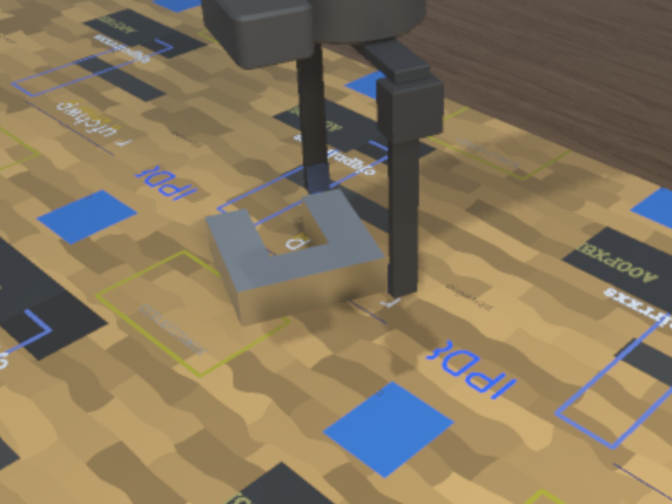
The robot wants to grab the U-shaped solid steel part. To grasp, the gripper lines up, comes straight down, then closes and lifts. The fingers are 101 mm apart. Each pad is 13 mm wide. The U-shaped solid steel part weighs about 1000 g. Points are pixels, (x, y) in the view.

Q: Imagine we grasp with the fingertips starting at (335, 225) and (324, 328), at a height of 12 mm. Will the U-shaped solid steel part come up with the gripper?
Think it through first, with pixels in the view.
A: Way in: a finger hits the U-shaped solid steel part at (323, 207).
Answer: No
